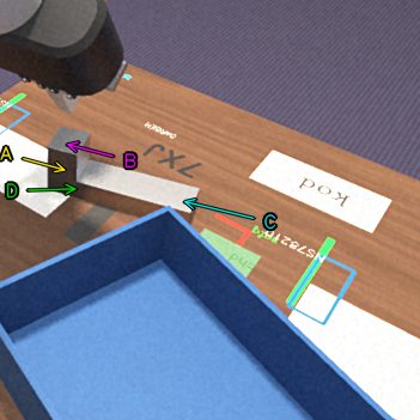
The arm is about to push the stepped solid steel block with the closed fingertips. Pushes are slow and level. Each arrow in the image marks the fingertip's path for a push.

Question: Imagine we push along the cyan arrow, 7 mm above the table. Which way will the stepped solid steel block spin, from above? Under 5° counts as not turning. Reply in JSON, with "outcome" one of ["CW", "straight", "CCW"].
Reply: {"outcome": "straight"}
